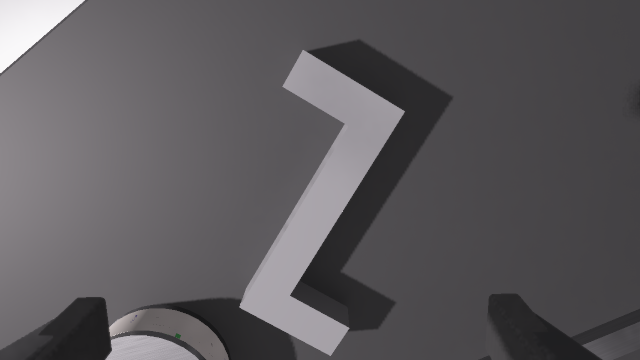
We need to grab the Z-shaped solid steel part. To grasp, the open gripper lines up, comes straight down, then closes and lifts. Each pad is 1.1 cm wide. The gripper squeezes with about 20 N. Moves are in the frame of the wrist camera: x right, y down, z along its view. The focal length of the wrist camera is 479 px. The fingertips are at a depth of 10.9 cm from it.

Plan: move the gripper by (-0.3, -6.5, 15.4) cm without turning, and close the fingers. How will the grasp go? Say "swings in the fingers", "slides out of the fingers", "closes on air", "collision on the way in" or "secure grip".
collision on the way in

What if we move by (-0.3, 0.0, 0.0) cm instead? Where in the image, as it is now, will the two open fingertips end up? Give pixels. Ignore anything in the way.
(97, 324) and (473, 321)
